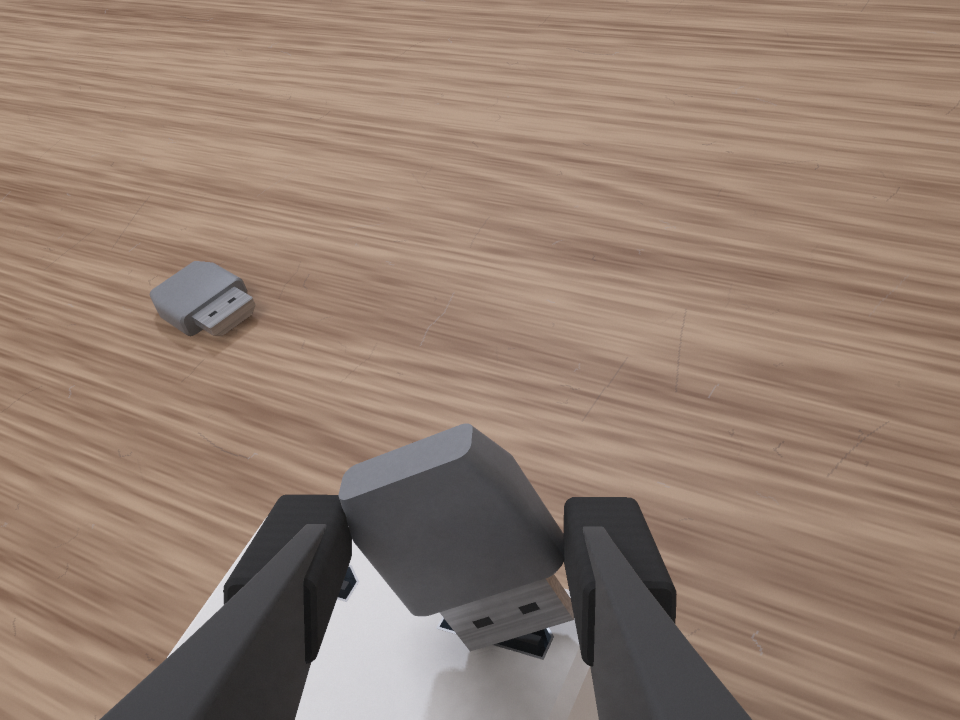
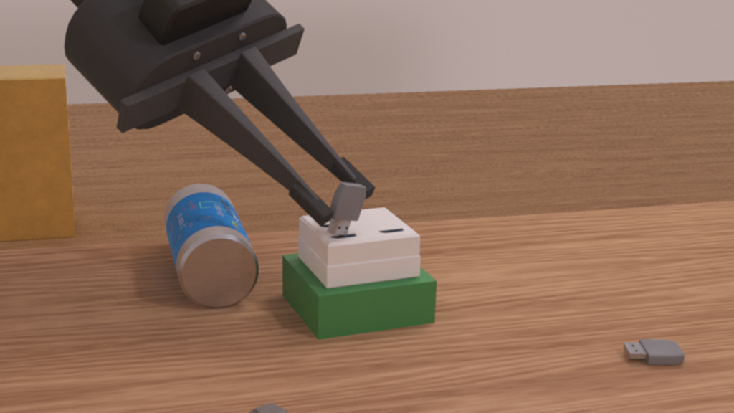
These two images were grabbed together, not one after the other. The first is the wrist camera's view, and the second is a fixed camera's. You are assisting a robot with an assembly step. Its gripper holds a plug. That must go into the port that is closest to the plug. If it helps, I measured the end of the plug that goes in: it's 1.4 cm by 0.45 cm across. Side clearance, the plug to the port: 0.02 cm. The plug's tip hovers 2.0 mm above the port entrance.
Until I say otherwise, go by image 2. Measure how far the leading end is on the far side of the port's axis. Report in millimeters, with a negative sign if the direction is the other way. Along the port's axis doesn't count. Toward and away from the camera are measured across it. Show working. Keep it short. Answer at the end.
Image 2: leading end at (338, 233), port at (344, 236)
Image 1: leading end at (522, 622), port at (497, 625)
Let g be the gap along the axis, d the offset away from image 2's camera, and s the offset to the right in image 2
s ≈ -3.5 mm
In image 2 it looks 1.4 mm out along the axis: 0.94 g + 0.34 d = 1.4
In image 1 it looks 3.0 mm across the axis (right is positive): -0.88 d - 0.47 s = 3.0
Solving: g = 2.0 mm, d = -1.5 mm
So: -1.5

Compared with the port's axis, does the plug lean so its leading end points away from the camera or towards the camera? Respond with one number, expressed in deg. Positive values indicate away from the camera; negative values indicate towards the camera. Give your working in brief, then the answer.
If it were straight, the plug would be seen about 70° from end-on
It's seen about 77° from end-on
Its back end leans 77 - 70 = 7° away from the camera, so its leading end points towards the camera
So: -7

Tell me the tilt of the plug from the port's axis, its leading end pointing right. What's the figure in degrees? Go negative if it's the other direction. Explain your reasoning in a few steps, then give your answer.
Leading end at (338, 233)
20 mm back along its center line: (348, 199)
If it were straight, that would be at (338, 199)
The difference has a component of 10.1 px right
At about 1.83 px/mm, that's 10.1 / 1.83 = 5.5 mm
Its back end leans asin(5.5 / 20) = 16° that way, so its leading end points left
So: -16

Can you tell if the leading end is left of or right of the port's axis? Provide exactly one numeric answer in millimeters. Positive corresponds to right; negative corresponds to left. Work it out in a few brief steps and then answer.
Leading end at (338, 233), port at (344, 236)
Gap along the axis ≈ 2.0 mm
Pushed straight in, it lands at (338, 237)
Its miss has a component of 6.3 px left
Scale that way ≈ 1.81 px/mm
Offset = 6.3 / 1.81 = 3.5 mm
So: -3.5

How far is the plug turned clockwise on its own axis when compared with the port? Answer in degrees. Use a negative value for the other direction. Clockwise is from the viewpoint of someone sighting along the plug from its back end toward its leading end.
-25

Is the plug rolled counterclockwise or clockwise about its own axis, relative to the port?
counterclockwise
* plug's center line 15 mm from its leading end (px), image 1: (464, 543)
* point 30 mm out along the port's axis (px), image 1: (441, 466)
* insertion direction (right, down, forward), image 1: [0.21, 0.72, 0.66]
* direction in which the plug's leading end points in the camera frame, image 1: [0.47, 0.73, 0.50]
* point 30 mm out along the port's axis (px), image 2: (345, 184)
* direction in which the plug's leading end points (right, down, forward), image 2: [-0.30, 0.94, 0.19]
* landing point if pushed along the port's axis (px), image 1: (525, 632)

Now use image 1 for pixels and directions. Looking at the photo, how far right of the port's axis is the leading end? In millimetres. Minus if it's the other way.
3.0
